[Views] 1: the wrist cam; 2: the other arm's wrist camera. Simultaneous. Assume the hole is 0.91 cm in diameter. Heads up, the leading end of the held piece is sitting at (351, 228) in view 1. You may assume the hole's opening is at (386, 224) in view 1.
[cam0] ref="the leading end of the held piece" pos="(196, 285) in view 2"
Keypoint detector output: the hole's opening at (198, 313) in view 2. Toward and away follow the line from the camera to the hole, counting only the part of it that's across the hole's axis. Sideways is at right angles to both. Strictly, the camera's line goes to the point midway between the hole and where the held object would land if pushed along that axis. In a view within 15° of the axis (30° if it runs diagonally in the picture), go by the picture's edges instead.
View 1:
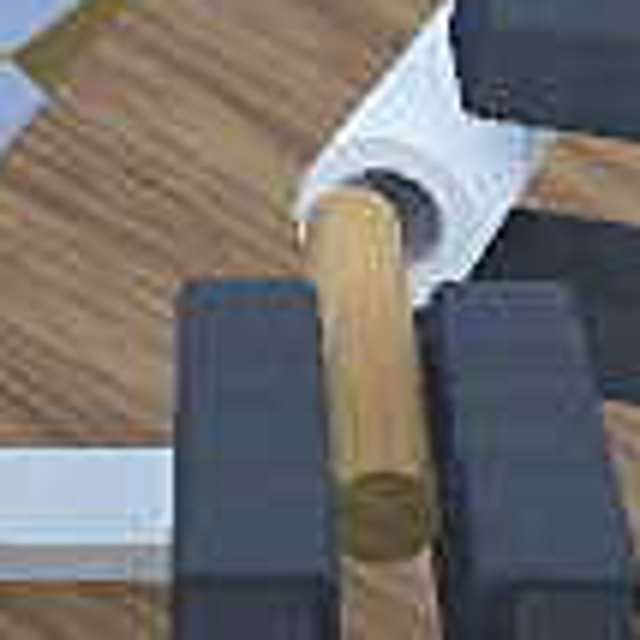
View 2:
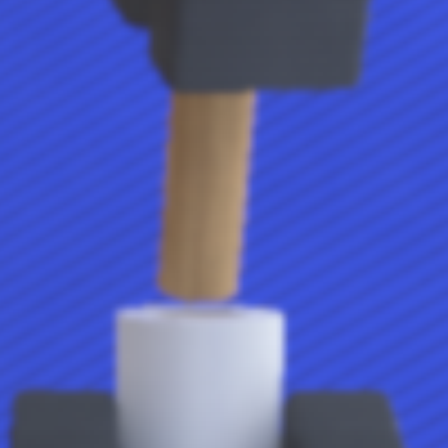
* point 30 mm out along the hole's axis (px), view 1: (264, 391)
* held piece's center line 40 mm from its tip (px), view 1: (381, 502)
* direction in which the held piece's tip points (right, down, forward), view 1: [0.03, -0.47, 0.88]
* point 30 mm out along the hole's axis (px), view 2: (201, 6)
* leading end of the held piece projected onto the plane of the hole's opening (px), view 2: (196, 311)
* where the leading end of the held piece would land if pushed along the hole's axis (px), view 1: (361, 215)

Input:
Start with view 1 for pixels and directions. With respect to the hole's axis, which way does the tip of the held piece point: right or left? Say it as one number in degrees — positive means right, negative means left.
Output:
-19.2

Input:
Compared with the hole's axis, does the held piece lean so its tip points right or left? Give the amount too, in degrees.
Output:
left, 19.2 deg

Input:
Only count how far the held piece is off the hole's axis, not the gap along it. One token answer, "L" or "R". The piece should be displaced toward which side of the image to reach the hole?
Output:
R

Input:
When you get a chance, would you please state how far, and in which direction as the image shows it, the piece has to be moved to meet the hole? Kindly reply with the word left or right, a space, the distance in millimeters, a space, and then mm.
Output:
right 2 mm

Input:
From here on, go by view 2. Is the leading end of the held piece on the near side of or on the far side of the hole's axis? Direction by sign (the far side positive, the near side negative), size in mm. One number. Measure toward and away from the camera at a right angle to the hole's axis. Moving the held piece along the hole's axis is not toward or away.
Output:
2

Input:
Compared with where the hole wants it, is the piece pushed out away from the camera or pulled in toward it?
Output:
Pushed out
